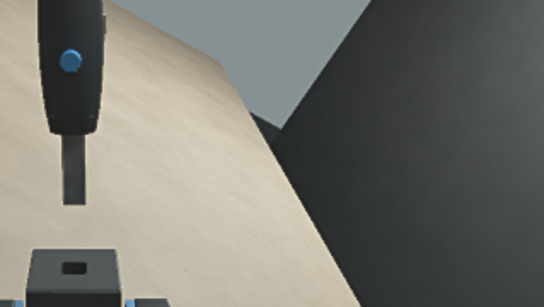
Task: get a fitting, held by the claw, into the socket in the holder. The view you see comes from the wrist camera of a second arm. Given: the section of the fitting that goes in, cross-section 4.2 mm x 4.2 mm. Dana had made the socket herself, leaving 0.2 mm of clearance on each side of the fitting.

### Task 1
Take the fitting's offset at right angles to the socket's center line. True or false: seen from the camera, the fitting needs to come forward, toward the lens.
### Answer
True
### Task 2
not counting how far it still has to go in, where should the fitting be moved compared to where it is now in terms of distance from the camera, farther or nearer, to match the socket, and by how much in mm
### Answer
nearer, 5.5 mm
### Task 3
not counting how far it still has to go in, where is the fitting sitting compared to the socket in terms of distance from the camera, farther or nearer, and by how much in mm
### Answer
farther, 5.5 mm
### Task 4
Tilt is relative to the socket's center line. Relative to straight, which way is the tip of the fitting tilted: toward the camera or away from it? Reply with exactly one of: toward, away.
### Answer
toward
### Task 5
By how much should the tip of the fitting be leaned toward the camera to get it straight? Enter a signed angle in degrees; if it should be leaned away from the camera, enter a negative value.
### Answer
-3°
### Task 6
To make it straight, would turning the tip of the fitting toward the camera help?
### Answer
No
